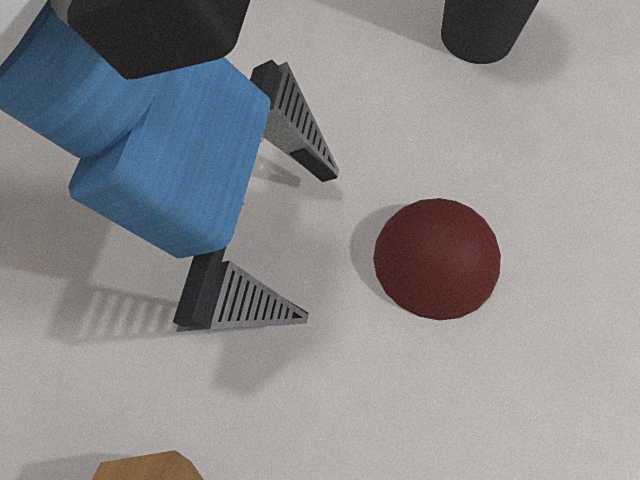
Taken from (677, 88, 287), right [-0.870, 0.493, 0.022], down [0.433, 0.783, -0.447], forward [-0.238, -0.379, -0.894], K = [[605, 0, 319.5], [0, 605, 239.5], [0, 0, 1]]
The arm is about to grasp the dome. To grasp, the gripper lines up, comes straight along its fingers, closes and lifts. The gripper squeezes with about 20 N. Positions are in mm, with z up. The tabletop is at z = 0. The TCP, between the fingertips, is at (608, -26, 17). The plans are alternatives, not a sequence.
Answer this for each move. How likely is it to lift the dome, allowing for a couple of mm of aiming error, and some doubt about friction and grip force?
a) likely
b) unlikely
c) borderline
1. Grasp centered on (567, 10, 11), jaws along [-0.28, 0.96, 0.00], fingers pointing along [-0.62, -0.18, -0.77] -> c
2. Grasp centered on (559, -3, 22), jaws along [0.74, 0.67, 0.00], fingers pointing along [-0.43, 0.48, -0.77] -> b
